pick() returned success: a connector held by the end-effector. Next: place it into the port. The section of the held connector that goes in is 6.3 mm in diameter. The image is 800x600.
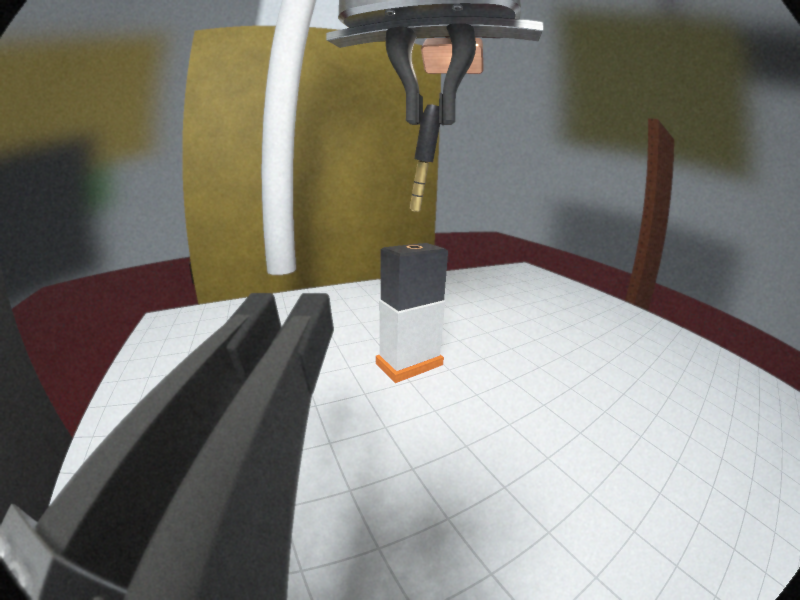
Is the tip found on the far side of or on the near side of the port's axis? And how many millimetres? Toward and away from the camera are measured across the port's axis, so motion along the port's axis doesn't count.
Hard to tell from this view: somewhere between 7.0 mm to the near side and 6.0 mm to the far side. I'd look again from closer, or from another side.

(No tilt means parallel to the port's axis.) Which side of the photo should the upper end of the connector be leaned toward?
The left.

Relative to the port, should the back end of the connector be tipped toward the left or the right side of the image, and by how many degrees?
Toward the left side, 8 degrees

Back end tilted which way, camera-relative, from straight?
Toward the camera.

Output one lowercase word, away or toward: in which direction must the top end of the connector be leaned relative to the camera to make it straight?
away
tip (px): [414, 210]
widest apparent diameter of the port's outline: 12 px
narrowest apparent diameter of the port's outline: 2 px
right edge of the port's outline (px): [420, 247]
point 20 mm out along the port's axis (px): [415, 214]
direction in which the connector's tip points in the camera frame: [-0.16, 0.85, 0.50]
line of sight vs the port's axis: 78°
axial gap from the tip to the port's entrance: 22.7 mm
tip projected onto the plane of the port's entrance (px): [413, 248]
